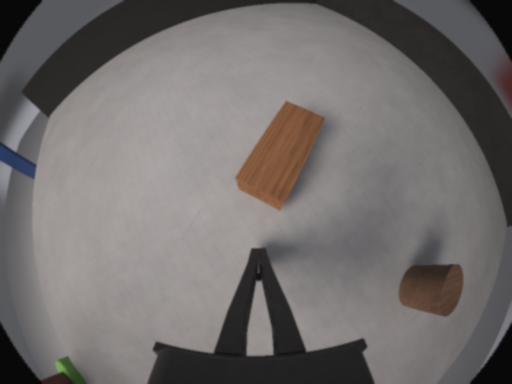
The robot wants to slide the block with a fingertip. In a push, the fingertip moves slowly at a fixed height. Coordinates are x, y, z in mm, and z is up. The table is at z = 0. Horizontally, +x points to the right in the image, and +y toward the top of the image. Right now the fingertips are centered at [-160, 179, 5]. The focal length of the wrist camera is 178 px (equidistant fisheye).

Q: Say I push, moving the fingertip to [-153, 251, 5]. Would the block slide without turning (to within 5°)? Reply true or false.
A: false

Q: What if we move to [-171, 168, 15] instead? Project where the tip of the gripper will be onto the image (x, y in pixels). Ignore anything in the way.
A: [242, 272]
